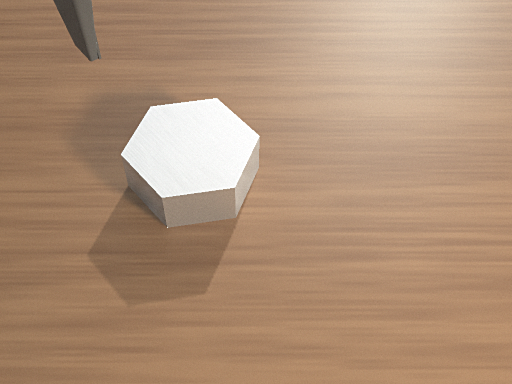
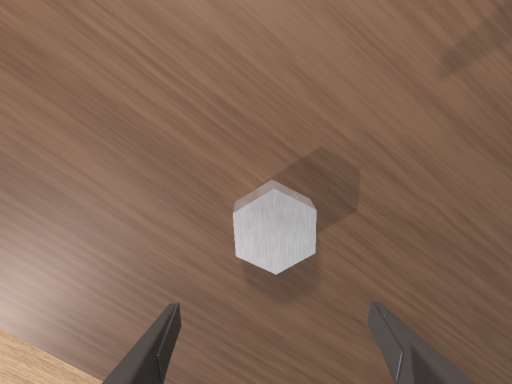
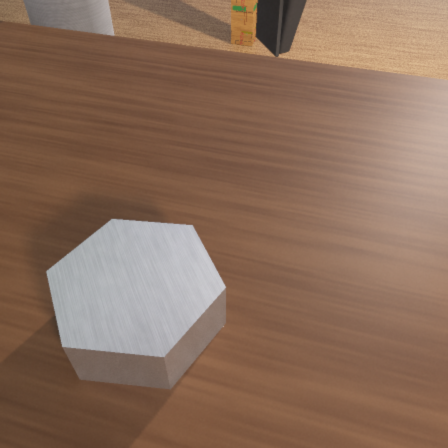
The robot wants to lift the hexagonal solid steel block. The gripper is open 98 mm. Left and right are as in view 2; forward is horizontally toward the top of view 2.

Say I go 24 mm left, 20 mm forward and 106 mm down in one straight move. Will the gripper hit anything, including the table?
Yes.
